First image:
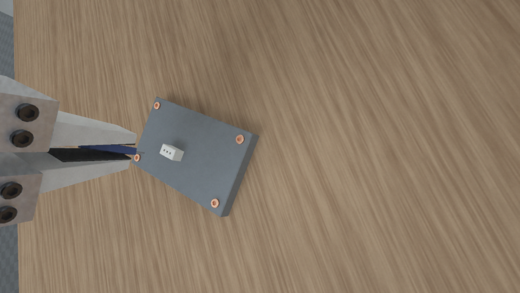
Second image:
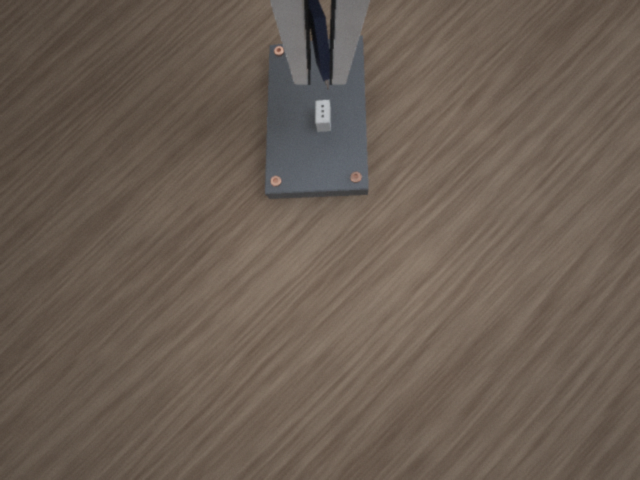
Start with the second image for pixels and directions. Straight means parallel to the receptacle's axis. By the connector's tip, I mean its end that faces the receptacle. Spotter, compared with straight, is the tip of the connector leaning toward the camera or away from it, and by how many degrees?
Toward the camera, 2°
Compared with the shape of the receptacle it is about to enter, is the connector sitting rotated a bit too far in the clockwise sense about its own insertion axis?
No
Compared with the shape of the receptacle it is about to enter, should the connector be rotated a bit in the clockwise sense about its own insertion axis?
Yes
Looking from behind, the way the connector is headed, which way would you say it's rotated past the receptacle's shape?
Counterclockwise.
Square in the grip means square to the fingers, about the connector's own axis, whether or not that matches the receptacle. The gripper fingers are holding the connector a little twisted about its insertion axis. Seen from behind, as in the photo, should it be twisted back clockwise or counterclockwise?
Clockwise
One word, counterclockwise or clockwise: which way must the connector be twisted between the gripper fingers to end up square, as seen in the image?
clockwise
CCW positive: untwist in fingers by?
-18°
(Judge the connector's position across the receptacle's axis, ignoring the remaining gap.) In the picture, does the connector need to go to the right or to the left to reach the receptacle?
It needs to go to the left.
